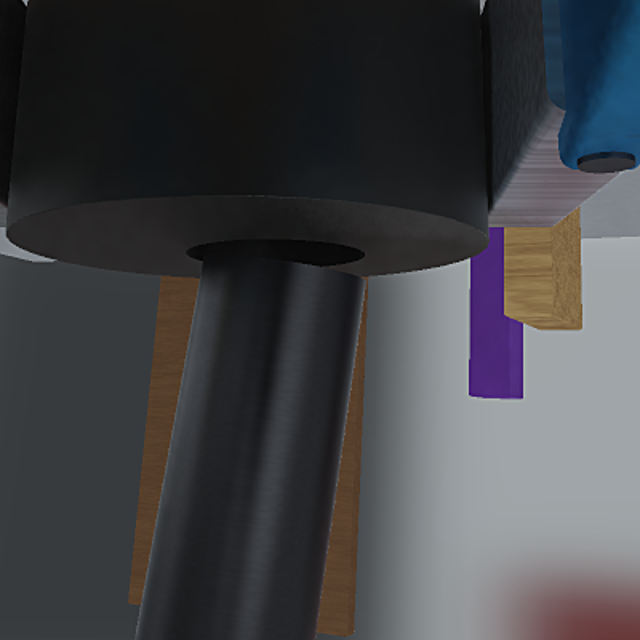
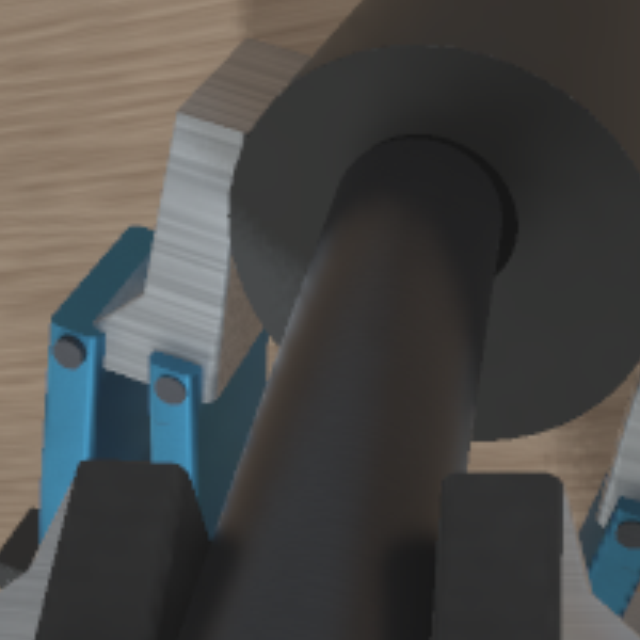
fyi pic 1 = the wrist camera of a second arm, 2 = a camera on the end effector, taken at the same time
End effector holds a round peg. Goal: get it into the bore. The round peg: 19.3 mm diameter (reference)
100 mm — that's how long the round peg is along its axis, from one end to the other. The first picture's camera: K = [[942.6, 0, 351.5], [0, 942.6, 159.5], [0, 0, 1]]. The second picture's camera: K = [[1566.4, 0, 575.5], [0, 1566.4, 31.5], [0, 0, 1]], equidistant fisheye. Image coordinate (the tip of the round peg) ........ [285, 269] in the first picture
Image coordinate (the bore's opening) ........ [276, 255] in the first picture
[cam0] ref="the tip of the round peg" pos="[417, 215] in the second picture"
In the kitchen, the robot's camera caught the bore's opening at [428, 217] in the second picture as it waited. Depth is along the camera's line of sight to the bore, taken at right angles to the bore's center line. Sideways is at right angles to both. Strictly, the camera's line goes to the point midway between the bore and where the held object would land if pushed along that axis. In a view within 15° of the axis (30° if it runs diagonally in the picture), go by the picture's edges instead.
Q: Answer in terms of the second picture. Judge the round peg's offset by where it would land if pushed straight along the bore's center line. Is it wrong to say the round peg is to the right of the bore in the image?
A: Yes
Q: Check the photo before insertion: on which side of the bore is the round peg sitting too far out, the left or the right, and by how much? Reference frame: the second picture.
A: The left, 1 mm
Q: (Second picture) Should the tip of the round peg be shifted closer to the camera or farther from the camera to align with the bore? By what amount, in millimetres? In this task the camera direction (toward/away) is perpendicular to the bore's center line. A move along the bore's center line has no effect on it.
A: 0 mm
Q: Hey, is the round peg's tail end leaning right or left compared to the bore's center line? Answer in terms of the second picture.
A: right
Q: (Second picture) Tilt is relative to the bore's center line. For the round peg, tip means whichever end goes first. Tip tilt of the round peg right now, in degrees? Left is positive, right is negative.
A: +7°
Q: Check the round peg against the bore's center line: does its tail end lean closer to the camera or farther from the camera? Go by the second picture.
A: closer
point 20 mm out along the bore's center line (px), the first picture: [272, 432]
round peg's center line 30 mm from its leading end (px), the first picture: [242, 537]
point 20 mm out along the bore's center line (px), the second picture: [379, 305]
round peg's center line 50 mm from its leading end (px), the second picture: [352, 479]
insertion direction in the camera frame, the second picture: [0.17, -0.35, 0.92]
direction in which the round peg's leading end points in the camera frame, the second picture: [0.02, -0.35, 0.94]
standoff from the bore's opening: 2 mm
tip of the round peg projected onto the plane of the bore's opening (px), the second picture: [421, 209]
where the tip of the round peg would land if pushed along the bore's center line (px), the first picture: [285, 255]
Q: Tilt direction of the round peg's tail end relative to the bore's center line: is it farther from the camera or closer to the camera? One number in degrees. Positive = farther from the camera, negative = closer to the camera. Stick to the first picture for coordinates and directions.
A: +3
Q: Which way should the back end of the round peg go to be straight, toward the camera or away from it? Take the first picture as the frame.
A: Toward the camera, by 3°.
